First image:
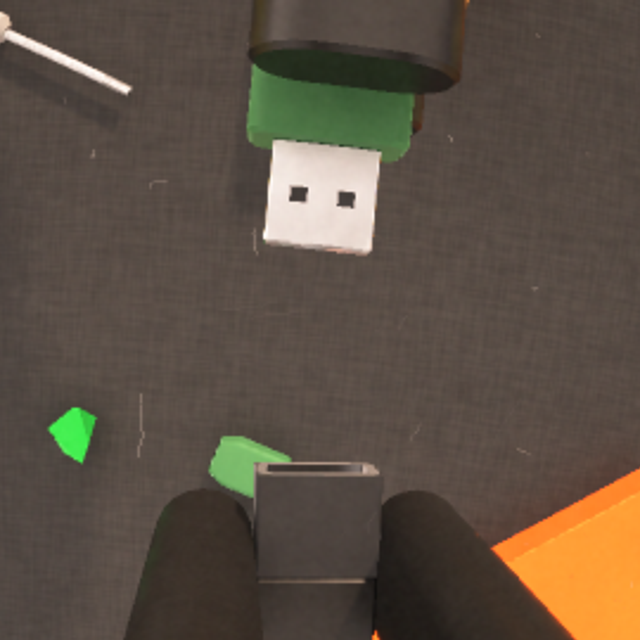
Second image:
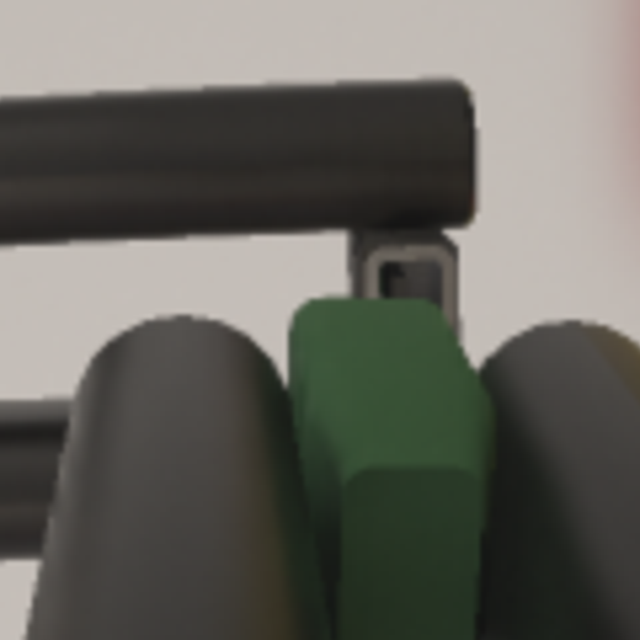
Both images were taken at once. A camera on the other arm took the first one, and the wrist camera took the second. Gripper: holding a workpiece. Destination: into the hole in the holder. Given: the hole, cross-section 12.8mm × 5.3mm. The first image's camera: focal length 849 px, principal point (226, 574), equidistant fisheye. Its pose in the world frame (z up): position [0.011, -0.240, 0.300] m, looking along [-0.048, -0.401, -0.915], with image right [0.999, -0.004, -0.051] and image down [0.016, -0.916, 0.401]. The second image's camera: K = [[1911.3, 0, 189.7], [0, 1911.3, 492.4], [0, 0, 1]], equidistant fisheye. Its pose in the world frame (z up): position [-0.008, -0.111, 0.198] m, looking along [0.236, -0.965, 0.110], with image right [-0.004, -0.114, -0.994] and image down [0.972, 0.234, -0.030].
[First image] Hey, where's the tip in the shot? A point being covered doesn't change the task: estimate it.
(316, 248)
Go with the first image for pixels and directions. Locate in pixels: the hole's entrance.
(317, 468)
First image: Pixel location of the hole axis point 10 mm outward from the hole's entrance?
(318, 389)
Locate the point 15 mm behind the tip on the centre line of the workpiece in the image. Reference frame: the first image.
(328, 122)
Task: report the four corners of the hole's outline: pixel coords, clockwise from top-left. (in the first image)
(265, 464), (364, 465), (370, 473), (267, 472)
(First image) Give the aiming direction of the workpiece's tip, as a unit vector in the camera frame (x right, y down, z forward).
[-0.09, 0.95, 0.30]
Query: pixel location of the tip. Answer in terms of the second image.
(350, 382)
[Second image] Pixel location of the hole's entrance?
(412, 335)
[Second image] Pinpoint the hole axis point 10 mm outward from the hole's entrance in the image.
(423, 355)
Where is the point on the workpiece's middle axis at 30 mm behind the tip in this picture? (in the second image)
(393, 529)
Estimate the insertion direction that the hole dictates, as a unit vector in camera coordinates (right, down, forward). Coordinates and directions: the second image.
[0.03, -0.24, 0.97]
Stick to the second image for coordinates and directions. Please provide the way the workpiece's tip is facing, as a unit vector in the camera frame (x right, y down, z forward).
[0.00, -0.32, 0.95]
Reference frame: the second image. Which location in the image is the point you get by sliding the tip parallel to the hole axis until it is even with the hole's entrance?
(333, 324)
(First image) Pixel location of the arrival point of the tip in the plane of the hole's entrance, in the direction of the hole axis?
(312, 479)
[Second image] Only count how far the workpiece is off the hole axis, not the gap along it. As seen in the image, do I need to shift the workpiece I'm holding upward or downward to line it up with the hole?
downward
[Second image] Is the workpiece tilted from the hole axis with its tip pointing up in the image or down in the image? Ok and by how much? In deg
Up, 5°
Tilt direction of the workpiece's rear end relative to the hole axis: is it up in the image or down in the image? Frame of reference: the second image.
Down
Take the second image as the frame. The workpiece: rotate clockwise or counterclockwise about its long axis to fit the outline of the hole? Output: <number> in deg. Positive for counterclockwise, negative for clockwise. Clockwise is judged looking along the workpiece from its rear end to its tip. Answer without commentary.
3
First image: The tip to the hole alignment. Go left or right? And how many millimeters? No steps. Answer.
Right, 0.5 mm
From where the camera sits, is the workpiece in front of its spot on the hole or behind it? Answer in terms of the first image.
in front
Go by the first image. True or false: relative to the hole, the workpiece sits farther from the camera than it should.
False
